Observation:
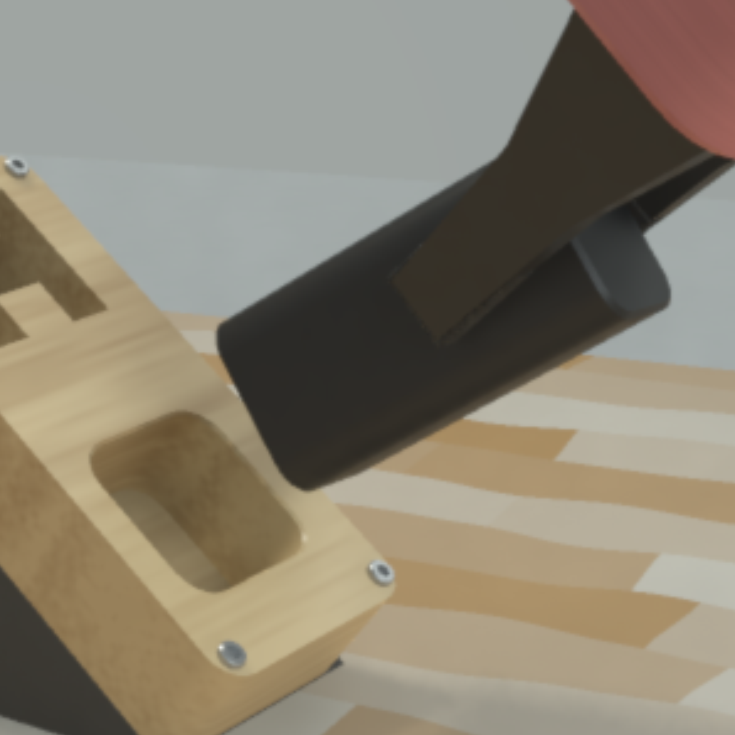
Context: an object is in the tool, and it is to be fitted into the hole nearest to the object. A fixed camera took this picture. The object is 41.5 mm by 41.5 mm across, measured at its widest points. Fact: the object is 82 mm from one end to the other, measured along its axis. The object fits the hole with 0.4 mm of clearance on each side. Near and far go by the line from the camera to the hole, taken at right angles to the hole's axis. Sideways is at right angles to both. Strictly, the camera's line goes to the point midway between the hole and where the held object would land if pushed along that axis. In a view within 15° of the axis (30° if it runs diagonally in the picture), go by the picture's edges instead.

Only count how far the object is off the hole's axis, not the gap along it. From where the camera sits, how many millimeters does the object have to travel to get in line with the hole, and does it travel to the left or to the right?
2.5 mm, to the left
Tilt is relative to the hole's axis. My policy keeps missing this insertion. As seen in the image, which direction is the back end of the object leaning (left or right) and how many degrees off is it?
Right, 20.6 degrees
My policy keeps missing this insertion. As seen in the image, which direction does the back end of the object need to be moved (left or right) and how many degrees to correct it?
Left, 20.6 degrees
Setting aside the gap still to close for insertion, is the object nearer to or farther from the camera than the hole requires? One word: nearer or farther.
farther
